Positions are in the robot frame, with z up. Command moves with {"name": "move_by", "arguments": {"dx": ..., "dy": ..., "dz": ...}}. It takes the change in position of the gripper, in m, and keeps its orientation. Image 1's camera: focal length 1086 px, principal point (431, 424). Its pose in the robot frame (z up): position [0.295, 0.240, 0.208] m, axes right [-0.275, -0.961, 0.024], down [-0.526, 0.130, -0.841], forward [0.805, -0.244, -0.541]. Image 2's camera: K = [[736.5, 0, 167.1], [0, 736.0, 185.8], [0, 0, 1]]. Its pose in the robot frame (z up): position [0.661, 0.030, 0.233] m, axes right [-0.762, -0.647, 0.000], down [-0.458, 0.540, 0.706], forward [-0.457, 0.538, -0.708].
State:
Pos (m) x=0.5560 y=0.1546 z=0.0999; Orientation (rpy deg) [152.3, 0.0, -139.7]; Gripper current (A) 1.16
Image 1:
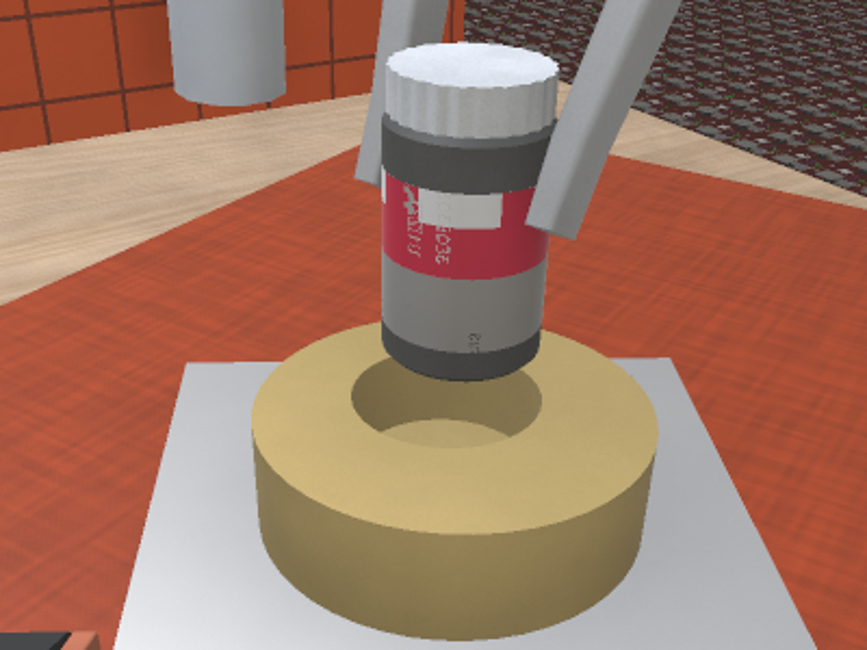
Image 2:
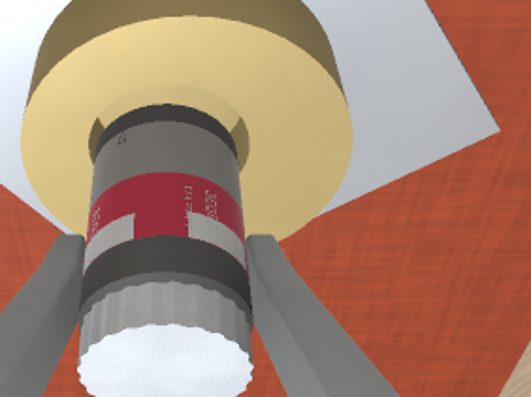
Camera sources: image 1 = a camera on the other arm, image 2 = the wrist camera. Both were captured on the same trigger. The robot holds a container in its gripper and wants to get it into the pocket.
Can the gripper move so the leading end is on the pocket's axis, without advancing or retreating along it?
{"name": "move_by", "arguments": {"dx": -0.0062, "dy": 0.0057, "dz": 0.0000}}
